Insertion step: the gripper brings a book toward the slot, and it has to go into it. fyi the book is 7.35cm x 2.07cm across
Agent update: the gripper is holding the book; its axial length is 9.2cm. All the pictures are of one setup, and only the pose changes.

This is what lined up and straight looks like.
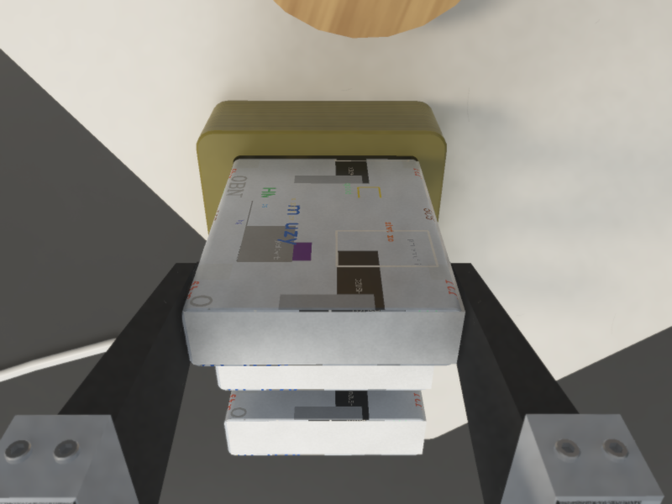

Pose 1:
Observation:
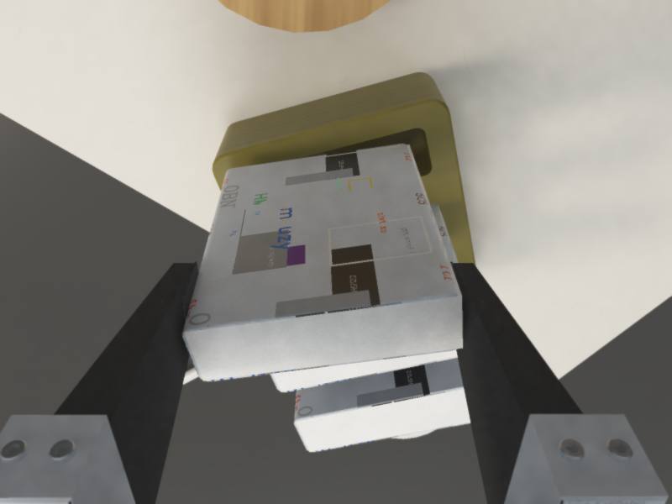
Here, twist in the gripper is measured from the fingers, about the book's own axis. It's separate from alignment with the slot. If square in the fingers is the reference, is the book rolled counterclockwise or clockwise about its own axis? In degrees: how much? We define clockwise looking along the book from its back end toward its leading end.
8° counterclockwise

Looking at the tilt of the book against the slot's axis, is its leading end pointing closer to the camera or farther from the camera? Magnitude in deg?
1° closer

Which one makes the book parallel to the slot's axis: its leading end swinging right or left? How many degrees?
1° right

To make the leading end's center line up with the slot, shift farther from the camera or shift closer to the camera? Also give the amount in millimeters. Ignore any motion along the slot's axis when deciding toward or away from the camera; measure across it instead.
1.0 mm farther
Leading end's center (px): (319, 179)
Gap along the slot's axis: 7.6 mm

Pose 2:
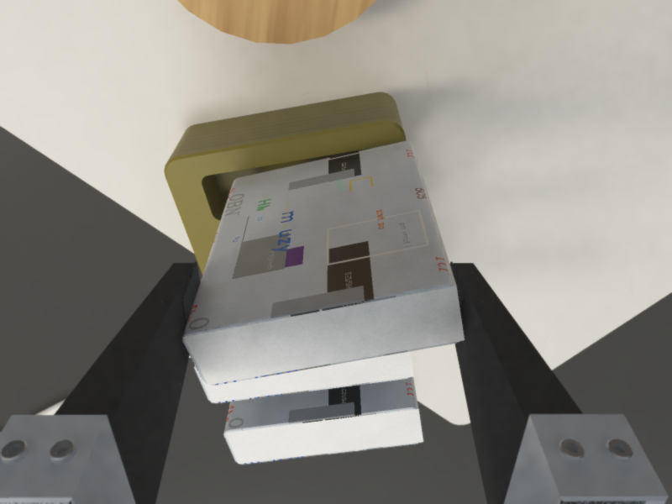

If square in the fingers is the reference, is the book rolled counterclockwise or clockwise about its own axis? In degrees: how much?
14° counterclockwise

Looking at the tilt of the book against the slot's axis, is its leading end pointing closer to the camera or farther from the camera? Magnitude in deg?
0°

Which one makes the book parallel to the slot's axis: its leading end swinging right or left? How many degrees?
0°

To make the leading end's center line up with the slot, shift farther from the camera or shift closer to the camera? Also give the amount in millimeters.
4.8 mm farther
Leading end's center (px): (325, 182)
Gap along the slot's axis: 4.4 mm

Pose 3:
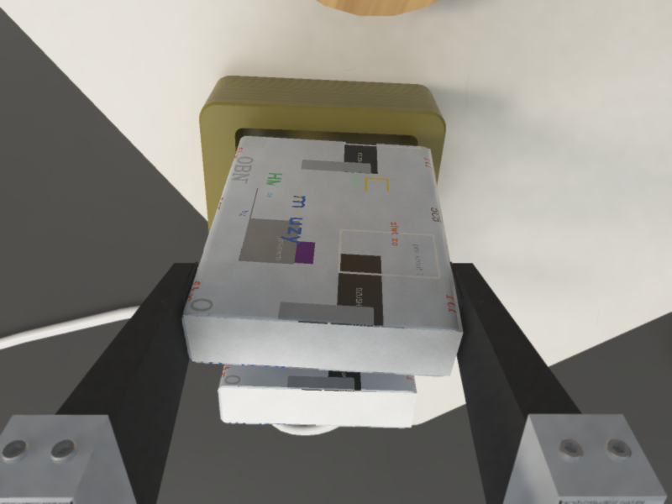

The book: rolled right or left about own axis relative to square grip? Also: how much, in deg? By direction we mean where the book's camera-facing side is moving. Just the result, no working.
2° right

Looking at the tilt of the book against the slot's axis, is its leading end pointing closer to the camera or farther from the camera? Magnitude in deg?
7° closer

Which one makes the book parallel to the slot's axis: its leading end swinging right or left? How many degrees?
2° left

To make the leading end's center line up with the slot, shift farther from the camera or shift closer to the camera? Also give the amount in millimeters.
1.8 mm farther
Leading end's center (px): (333, 163)
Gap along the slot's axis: 11.1 mm

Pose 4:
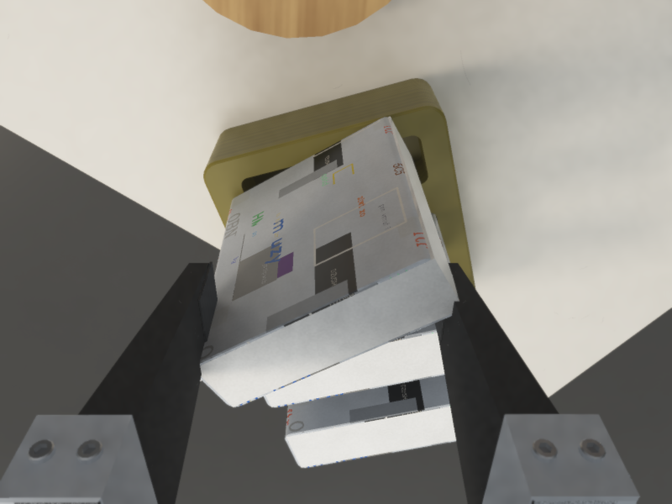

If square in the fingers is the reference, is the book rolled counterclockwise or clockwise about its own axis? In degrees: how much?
30° counterclockwise

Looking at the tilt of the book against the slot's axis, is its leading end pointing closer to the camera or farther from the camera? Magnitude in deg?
1° closer

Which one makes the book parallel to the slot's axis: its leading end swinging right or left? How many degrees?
2° right

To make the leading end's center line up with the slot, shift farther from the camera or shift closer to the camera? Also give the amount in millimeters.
1.2 mm farther
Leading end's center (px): (318, 179)
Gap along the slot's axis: 1.1 mm

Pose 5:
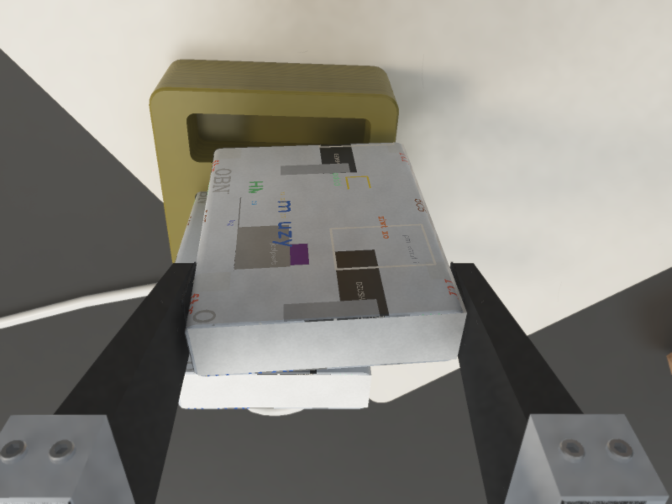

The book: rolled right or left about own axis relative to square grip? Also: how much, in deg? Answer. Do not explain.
0°

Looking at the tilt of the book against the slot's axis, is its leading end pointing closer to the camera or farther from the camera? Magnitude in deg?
3° closer

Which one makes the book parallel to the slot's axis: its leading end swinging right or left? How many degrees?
3° right

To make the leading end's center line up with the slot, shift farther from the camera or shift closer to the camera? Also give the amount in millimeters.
4.4 mm closer
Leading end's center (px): (309, 168)
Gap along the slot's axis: 14.3 mm

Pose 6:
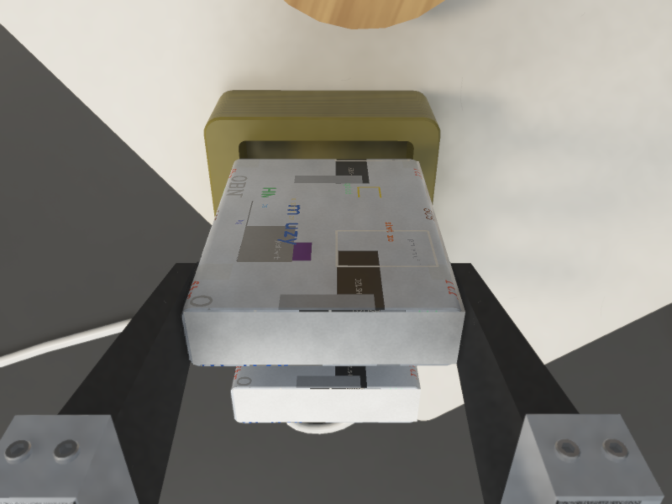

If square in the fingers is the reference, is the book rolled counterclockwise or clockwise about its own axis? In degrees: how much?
0°

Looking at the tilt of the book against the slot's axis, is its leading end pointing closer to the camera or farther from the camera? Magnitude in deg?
0°

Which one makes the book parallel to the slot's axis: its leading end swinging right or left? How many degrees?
0°

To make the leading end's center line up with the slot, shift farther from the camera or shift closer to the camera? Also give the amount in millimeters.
0.2 mm farther
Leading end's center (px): (326, 182)
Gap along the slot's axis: 17.6 mm

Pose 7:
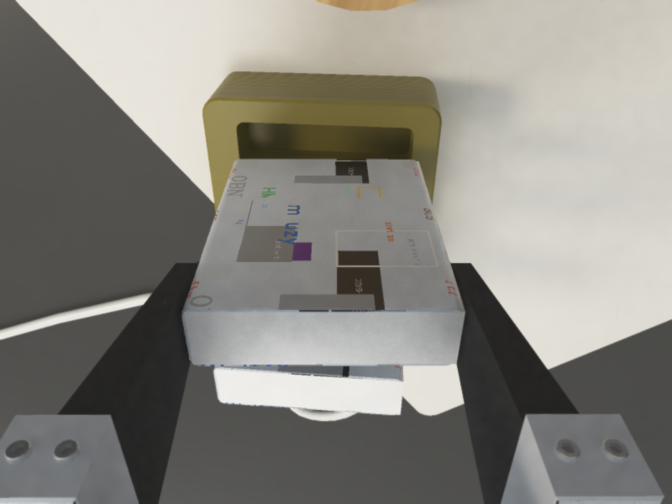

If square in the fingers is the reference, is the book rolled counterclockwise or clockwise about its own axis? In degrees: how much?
0°

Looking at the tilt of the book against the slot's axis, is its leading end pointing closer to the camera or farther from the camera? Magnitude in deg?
2° farther

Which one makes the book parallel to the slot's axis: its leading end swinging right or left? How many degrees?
5° right

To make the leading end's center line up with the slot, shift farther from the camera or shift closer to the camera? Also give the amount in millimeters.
5.8 mm closer
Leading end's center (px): (325, 182)
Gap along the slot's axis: 17.9 mm
